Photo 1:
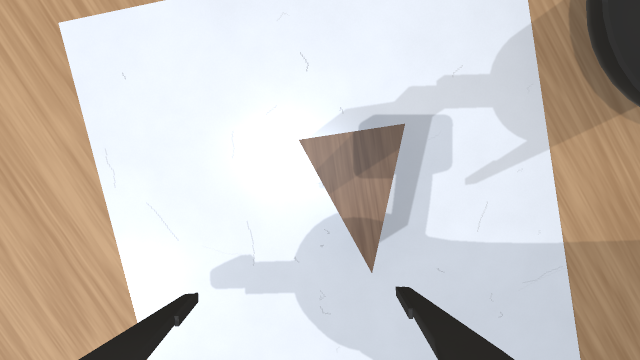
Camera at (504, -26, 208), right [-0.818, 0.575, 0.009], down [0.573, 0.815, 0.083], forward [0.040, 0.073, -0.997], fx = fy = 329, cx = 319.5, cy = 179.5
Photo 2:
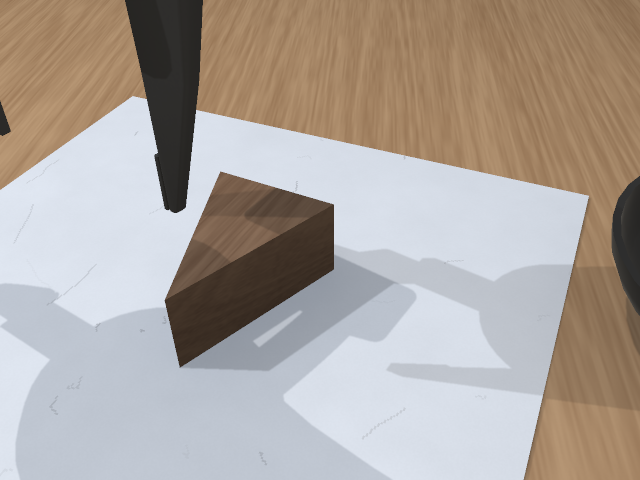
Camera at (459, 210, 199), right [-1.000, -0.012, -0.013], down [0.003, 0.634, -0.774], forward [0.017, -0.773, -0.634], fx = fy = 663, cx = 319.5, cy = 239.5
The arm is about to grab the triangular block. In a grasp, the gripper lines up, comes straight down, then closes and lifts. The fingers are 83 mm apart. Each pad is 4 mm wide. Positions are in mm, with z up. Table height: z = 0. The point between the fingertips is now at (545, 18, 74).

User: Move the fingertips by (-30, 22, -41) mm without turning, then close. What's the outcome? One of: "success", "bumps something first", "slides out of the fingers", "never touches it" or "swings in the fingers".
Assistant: success

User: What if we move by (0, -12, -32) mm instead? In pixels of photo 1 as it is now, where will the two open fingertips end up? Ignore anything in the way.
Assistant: (206, 251) and (367, 246)

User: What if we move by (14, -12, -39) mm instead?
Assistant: (190, 263) and (344, 258)

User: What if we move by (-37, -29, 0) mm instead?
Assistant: (227, 189) and (429, 183)

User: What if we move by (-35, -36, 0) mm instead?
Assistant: (214, 178) and (417, 172)

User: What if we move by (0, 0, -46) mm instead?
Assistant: (228, 261) and (376, 256)

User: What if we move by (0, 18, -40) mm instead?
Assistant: (244, 290) and (396, 285)

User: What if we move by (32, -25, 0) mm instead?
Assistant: (101, 291) and (299, 285)
